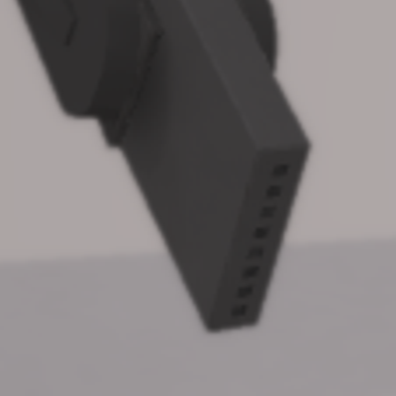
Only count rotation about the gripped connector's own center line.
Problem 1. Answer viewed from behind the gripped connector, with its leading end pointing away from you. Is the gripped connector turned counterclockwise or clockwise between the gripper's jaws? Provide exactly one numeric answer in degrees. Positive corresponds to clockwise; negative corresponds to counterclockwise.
8
